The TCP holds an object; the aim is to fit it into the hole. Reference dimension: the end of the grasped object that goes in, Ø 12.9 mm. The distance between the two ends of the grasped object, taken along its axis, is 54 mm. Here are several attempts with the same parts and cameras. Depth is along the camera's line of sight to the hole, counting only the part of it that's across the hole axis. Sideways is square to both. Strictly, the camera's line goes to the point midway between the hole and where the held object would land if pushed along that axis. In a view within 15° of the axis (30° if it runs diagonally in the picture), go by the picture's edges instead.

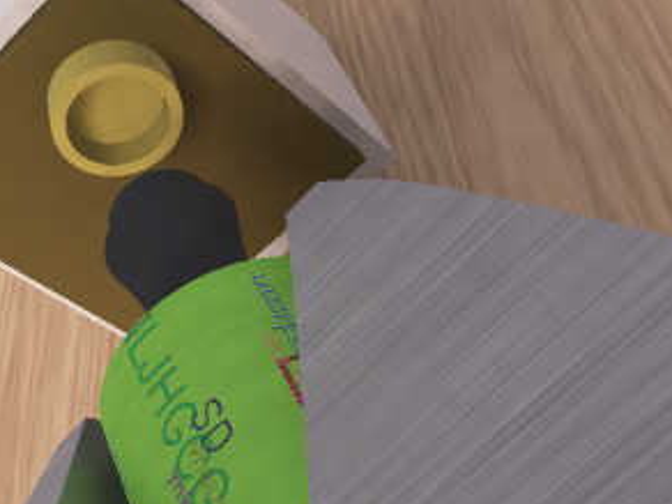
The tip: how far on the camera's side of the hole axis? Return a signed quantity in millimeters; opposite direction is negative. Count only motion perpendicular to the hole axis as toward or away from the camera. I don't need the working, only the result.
1
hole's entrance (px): [118, 122]
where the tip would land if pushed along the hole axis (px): [130, 109]
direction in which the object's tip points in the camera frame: [-0.31, -0.55, 0.77]

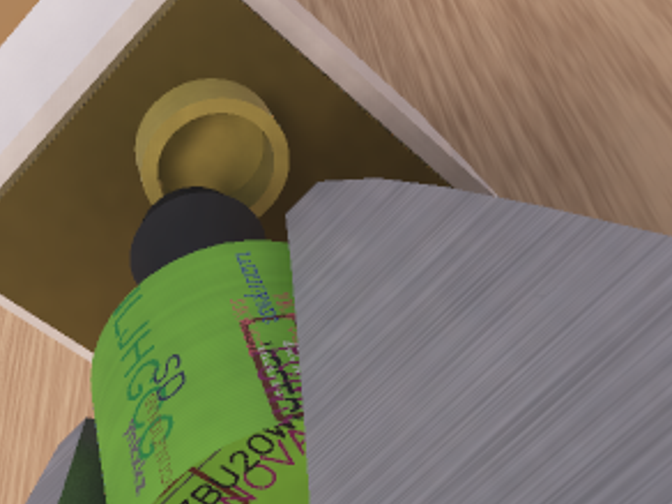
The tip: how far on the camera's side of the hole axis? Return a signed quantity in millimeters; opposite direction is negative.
-5
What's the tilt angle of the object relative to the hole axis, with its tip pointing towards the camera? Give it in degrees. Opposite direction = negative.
0.0
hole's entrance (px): [216, 168]
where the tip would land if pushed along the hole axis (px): [187, 221]
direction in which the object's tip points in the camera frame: [-0.16, -0.45, 0.88]

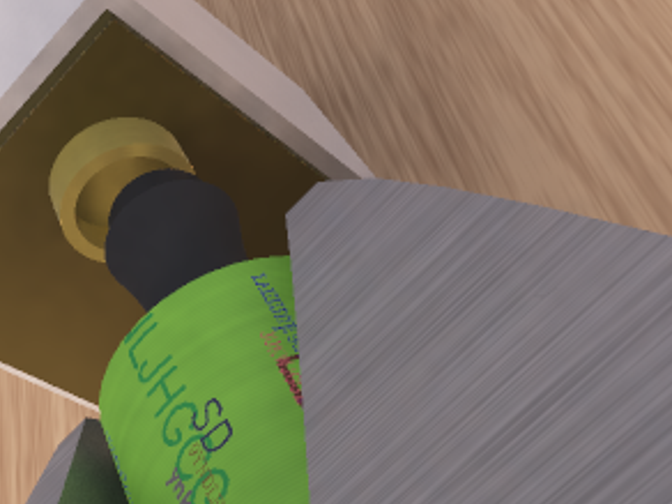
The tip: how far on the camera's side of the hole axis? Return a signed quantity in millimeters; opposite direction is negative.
3
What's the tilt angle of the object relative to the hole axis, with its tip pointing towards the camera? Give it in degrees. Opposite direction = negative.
0.6
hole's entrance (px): [130, 205]
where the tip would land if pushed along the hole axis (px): [141, 177]
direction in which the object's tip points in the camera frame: [-0.31, -0.55, 0.77]

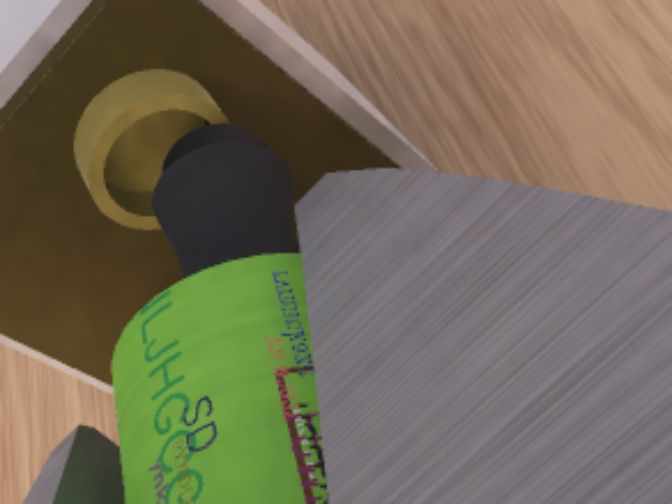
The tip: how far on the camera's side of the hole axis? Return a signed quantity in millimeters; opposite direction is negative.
-3
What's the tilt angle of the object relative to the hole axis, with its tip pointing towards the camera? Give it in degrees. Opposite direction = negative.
3.3
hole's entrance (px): [163, 164]
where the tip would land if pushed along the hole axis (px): [210, 156]
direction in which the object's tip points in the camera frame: [-0.13, -0.68, 0.72]

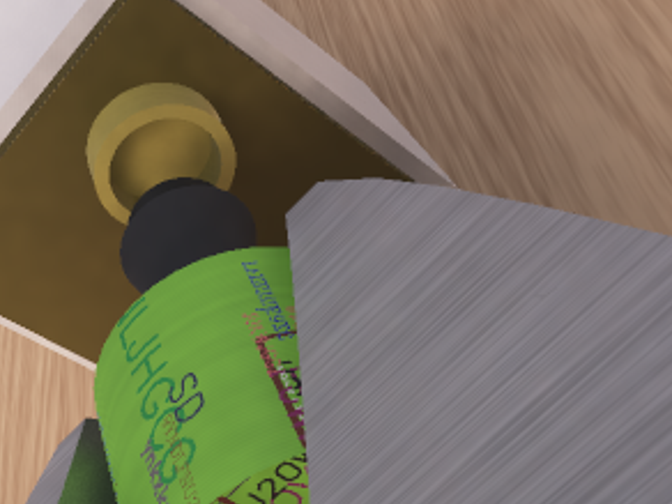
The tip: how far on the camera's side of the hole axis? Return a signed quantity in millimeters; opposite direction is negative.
-2
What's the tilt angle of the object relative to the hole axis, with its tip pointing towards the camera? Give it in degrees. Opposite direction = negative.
0.4
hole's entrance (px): [165, 170]
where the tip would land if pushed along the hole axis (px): [164, 188]
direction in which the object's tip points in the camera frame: [-0.22, -0.50, 0.84]

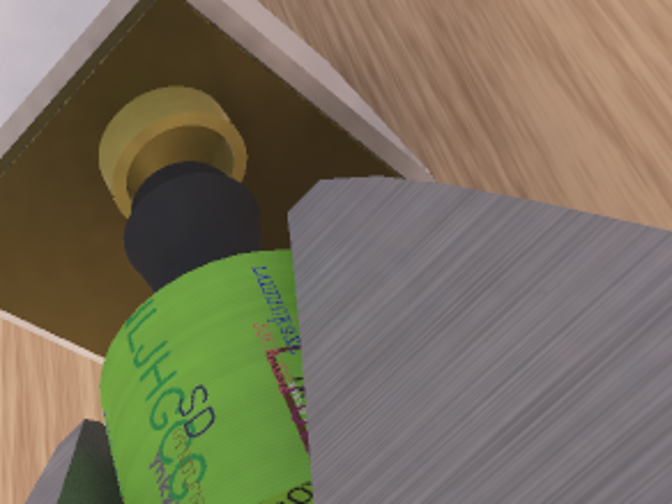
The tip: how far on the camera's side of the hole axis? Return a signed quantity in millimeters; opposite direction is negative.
3
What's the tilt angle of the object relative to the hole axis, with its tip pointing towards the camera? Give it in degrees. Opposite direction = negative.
-3.4
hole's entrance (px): [180, 173]
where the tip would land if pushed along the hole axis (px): [158, 162]
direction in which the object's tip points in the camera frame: [-0.22, -0.56, 0.80]

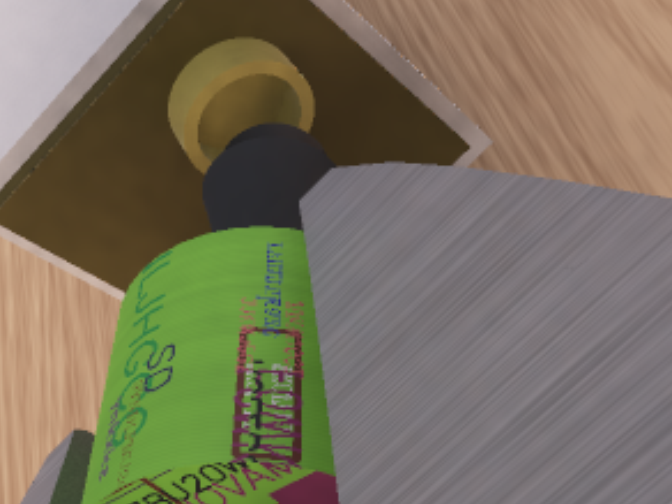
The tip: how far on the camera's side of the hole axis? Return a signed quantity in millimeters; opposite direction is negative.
4
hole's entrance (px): [249, 123]
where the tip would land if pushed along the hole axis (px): [234, 108]
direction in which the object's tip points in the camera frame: [0.10, -0.62, 0.77]

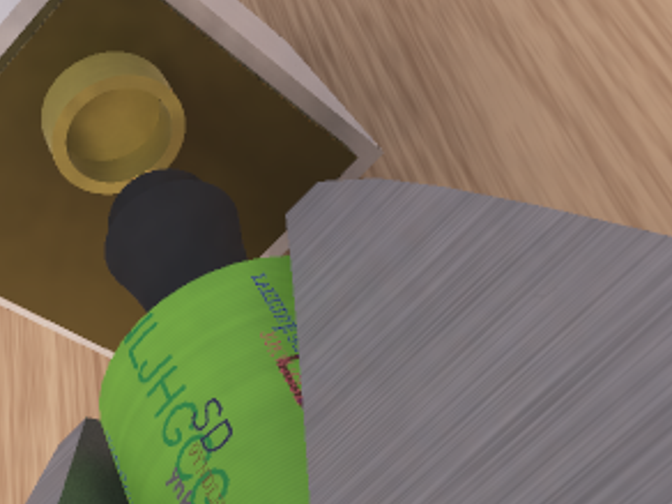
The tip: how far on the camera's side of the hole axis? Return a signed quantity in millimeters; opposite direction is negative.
0
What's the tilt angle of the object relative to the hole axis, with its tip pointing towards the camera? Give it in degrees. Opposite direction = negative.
0.0
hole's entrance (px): [119, 136]
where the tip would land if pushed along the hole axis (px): [119, 136]
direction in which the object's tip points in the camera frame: [-0.31, -0.55, 0.77]
